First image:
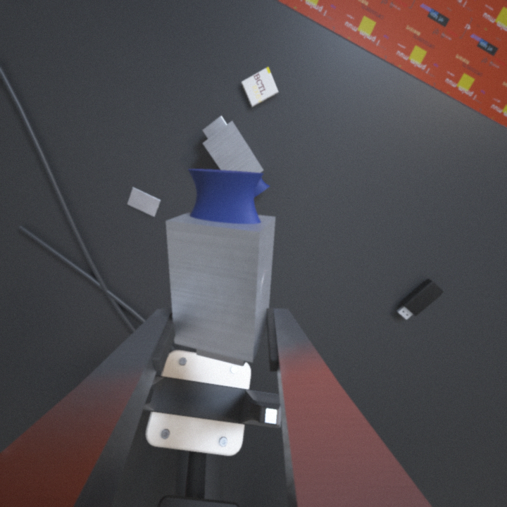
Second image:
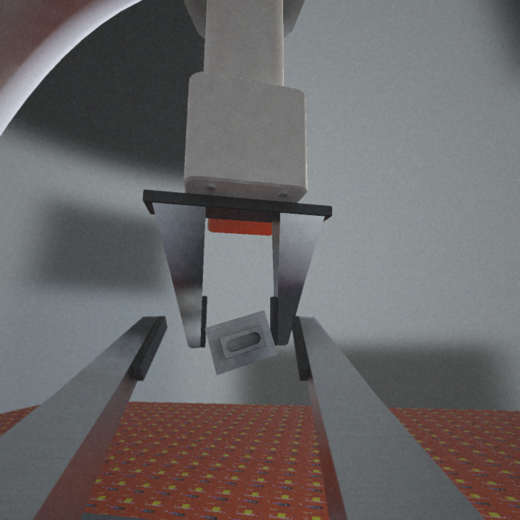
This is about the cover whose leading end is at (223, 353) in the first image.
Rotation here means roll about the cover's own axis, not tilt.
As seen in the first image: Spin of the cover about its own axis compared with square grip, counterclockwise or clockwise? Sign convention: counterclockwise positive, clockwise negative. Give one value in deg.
-16.1

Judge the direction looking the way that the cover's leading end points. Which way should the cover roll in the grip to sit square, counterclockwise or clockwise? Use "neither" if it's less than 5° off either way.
Counterclockwise
